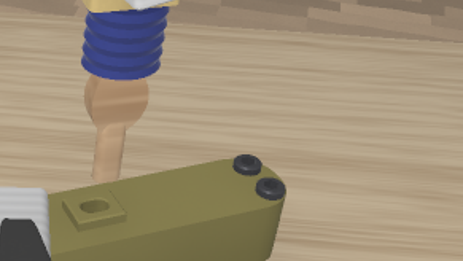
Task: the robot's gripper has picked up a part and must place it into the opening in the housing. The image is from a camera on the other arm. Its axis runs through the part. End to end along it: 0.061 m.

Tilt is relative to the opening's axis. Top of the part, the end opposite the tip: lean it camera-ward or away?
Away

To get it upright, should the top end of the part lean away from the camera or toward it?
away
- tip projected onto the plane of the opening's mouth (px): [101, 217]

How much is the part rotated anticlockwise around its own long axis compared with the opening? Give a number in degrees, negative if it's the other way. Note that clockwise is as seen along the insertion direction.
-5
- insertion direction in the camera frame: [-0.02, 0.82, 0.57]

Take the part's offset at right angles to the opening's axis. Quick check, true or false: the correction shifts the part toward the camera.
False

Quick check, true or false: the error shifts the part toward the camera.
True
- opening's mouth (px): [94, 205]

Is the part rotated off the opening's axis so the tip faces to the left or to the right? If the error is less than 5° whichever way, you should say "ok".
ok
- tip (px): [105, 177]
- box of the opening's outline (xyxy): [80, 198, 109, 212]
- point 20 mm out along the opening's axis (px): [101, 129]
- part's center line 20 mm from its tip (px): [115, 98]

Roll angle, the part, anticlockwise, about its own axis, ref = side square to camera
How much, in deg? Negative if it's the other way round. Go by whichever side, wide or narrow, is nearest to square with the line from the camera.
+24
